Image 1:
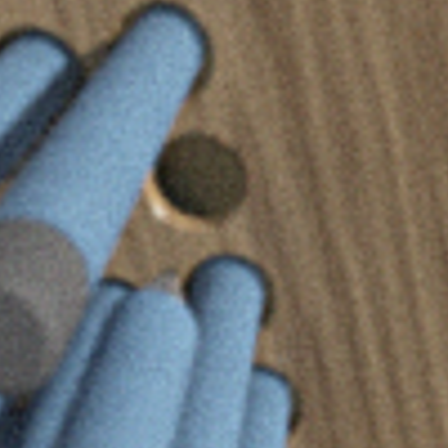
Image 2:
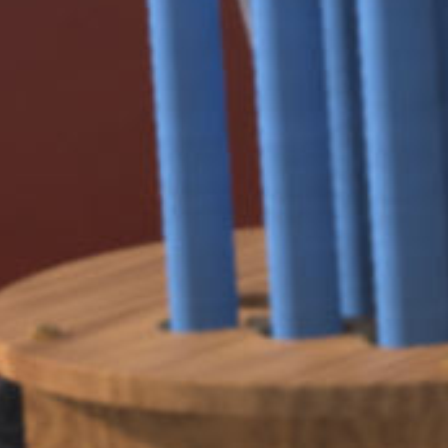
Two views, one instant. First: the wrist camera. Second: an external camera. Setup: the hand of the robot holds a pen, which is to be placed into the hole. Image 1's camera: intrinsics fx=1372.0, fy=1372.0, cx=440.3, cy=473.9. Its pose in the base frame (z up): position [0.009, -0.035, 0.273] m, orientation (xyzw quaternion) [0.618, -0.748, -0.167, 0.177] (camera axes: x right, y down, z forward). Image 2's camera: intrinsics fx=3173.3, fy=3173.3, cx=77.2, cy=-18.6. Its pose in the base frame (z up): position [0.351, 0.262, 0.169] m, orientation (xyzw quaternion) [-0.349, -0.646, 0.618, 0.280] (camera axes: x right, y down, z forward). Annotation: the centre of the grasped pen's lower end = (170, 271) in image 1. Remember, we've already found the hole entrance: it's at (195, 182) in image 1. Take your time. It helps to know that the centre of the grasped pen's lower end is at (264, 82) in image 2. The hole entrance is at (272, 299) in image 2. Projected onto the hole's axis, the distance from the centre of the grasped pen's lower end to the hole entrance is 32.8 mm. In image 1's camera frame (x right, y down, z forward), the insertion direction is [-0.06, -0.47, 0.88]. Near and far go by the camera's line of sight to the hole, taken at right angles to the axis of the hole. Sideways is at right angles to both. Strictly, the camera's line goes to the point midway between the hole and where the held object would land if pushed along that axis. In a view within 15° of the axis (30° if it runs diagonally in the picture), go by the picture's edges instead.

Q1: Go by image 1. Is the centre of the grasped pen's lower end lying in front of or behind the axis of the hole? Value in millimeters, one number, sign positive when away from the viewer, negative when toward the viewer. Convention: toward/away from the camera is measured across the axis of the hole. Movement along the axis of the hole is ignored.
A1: 1.4
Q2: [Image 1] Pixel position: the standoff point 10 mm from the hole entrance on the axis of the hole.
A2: (187, 203)
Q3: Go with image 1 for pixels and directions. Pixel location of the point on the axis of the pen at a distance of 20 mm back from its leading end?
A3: (150, 333)
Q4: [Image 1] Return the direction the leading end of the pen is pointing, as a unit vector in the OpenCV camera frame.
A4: [-0.06, -0.46, 0.88]
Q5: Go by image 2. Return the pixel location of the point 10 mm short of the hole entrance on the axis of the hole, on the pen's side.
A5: (268, 234)
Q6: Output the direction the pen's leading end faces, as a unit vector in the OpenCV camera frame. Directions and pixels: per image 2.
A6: [0.07, 0.99, 0.08]
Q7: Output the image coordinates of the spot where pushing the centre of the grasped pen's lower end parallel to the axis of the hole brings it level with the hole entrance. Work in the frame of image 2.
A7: (278, 298)
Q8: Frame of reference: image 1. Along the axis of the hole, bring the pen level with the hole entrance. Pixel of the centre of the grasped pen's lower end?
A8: (197, 193)
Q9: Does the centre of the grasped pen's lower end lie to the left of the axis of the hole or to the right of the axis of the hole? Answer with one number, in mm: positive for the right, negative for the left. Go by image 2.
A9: 1.0
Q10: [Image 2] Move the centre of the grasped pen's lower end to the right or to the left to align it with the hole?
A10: left
